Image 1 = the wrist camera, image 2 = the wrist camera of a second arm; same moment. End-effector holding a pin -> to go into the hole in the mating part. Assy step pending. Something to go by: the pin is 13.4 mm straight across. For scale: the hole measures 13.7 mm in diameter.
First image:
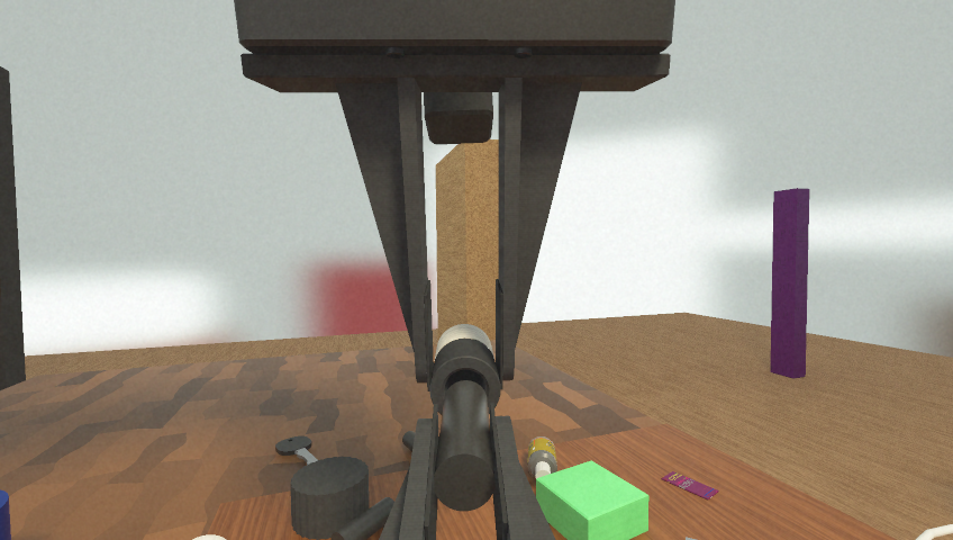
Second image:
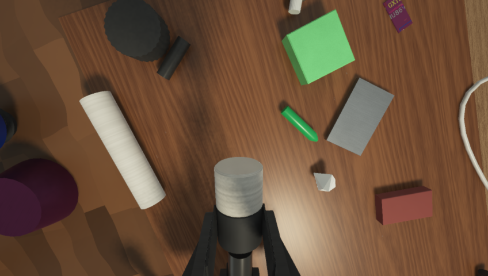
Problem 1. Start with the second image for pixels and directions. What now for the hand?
It's lined up and straight, so guide it straight in.
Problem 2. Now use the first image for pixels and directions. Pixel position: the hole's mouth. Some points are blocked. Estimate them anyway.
(465, 390)
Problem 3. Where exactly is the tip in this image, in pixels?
(465, 401)
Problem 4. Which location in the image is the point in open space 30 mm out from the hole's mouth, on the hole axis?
(466, 439)
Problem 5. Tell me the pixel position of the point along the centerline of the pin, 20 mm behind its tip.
(465, 434)
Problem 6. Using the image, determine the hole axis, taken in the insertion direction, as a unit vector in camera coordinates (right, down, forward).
[-0.04, -0.13, 0.99]
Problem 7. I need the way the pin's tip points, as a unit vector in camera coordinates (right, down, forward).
[-0.02, -0.13, 0.99]
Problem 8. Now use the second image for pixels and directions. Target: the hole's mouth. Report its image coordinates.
(239, 237)
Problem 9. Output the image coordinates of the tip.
(240, 248)
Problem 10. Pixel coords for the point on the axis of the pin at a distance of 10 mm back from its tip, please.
(240, 263)
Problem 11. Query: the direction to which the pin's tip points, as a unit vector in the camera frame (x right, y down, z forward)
[0.01, -0.96, -0.27]
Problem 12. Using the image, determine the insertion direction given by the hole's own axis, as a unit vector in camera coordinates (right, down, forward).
[-0.01, -0.96, -0.27]
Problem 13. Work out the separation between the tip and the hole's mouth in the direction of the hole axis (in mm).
8
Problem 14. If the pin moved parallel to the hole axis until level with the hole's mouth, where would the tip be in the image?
(239, 237)
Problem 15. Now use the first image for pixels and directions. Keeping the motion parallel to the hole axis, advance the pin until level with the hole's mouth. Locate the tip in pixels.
(465, 390)
